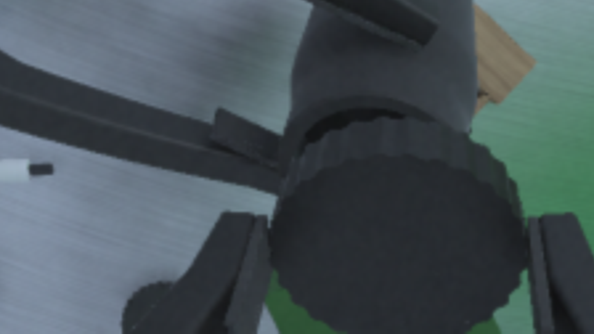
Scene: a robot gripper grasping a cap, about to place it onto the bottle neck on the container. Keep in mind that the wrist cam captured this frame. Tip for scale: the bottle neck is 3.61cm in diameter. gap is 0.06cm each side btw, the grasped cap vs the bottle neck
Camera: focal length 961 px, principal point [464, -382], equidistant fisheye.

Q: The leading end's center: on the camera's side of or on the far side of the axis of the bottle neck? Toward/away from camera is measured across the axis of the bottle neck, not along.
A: camera's side
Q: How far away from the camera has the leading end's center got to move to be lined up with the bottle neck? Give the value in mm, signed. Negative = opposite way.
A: 2.8
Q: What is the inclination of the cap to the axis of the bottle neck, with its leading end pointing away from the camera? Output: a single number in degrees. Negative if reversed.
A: 0
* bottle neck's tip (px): [371, 172]
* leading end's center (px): [399, 216]
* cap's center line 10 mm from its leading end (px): [397, 250]
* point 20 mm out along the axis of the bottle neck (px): [363, 234]
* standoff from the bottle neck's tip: 17.3 mm
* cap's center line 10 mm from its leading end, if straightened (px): [396, 250]
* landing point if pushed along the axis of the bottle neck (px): [403, 164]
